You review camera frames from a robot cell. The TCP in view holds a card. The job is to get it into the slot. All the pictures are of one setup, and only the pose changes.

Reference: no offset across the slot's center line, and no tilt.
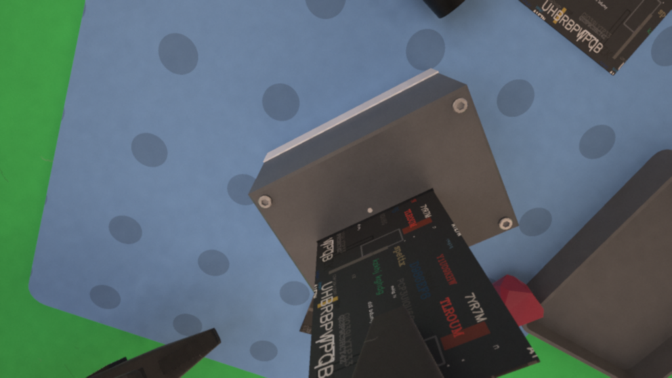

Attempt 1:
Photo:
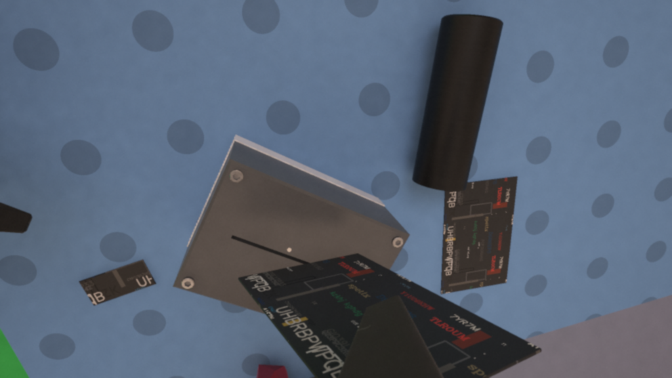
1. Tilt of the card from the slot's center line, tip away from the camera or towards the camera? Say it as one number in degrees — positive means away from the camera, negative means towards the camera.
5.9
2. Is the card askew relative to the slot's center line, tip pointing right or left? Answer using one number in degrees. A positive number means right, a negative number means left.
-19.3
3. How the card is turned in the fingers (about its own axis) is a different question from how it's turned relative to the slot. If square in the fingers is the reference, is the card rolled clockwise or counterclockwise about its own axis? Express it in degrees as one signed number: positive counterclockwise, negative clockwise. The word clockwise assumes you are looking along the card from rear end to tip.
-30.0
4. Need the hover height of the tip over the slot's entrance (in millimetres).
25 mm
